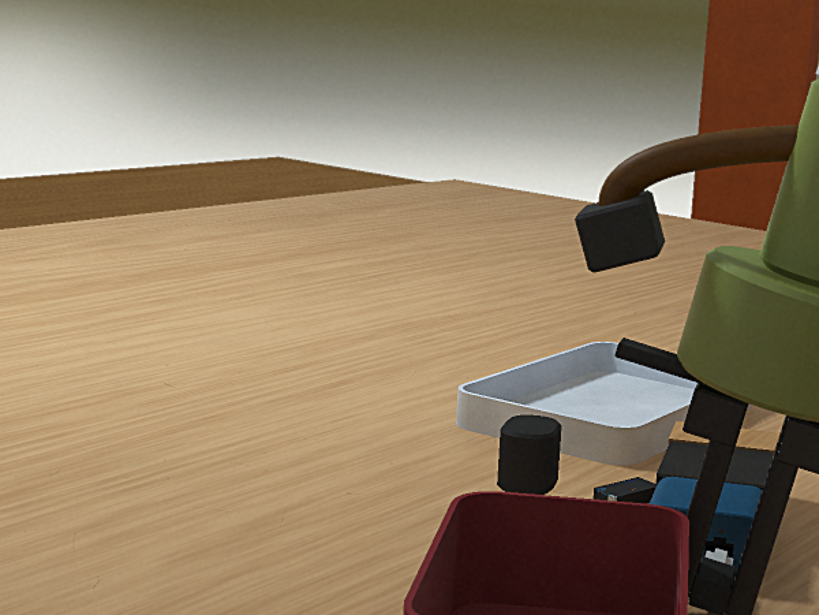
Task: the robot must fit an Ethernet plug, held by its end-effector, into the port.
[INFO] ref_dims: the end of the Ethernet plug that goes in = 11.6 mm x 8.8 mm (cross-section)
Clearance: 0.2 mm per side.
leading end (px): (718, 561)
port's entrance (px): (719, 550)
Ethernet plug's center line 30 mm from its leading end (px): (711, 588)
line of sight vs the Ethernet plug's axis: 22 degrees
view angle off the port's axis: 21 degrees
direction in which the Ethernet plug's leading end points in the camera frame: [0.11, -0.21, 0.97]
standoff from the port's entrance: 9.7 mm
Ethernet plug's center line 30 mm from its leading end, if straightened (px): (711, 587)
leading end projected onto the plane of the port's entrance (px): (720, 553)

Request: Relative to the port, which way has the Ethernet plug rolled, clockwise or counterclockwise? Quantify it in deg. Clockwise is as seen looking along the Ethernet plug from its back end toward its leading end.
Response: clockwise, 11 degrees

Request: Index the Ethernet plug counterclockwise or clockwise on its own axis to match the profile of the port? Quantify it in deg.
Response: counterclockwise, 11 degrees

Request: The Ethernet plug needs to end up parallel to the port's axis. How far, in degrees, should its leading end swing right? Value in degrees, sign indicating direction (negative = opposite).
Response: 0

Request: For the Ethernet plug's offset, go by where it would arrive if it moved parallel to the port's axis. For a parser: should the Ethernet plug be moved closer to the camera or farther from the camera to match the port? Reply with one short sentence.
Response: It should be moved closer to the camera.
